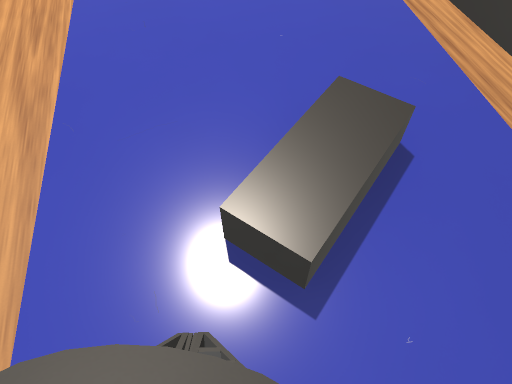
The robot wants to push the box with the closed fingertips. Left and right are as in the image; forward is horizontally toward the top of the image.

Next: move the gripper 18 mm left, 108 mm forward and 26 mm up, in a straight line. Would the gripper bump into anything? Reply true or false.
false

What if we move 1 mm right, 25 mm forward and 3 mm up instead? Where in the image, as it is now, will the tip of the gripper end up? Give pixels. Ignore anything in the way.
(203, 270)

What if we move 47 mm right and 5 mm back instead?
(336, 359)

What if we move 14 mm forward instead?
(197, 301)

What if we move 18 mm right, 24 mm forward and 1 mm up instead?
(249, 273)
